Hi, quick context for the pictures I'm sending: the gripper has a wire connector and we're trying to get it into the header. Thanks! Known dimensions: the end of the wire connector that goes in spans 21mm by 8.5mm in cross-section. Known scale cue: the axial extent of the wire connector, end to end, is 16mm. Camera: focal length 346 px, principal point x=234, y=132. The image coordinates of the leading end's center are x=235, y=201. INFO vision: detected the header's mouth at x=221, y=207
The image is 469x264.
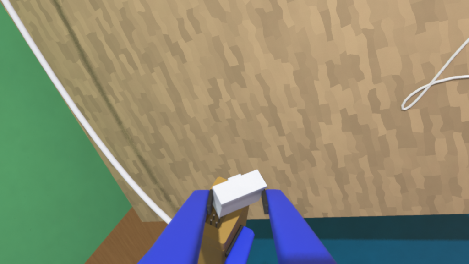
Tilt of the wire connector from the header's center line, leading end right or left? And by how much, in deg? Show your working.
Leading end at x=235, y=201
10 mm back along its center line: x=238, y=191
If it were straight, that would be at x=236, y=190
The difference has a component of 1.8 px right
At about 2.22 px/mm, that's 1.8 / 2.22 = 0.8 mm
Its back end leans asin(0.8 / 10) = 5° that way, so its leading end points left
Answer: left, 5°
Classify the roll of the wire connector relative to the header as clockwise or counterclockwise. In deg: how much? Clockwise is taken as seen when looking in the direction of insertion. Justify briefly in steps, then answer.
Across its leading end, its midline runs from x=215, y=209 to x=254, y=193
Matched to the header, that would run from x=225, y=220 to x=244, y=184
So it's rolled about 37° clockwise
Answer: clockwise, 37°
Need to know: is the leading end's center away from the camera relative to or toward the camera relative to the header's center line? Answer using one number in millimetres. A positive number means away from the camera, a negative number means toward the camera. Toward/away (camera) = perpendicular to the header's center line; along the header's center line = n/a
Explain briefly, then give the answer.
Leading end at x=235, y=201, header at x=221, y=207
Gap along the axis ≈ 11.5 mm
Pushed straight in, it lands at x=233, y=213
Its miss has a component of 4.4 px toward the camera
Scale that way ≈ 1.8 px/mm
Offset = 4.4 / 1.8 = 2.4 mm
Answer: -2.4
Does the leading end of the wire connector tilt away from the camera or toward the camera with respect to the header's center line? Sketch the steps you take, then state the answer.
If it were straight, the wire connector would be seen about 30° from end-on
It's seen about 26° from end-on
Its back end leans 30 - 26 = 4° toward the camera, so its leading end points away from the camera
Answer: away
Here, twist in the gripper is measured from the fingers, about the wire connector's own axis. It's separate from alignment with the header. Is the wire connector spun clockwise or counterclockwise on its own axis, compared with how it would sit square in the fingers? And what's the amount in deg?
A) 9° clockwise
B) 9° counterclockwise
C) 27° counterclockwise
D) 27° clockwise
C
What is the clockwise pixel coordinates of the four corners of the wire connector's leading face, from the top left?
x=211, y=201, x=250, y=186, x=258, y=201, x=219, y=217
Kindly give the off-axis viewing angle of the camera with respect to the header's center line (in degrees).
29°
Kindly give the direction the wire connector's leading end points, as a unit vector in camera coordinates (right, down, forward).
[-0.14, 0.59, 0.80]
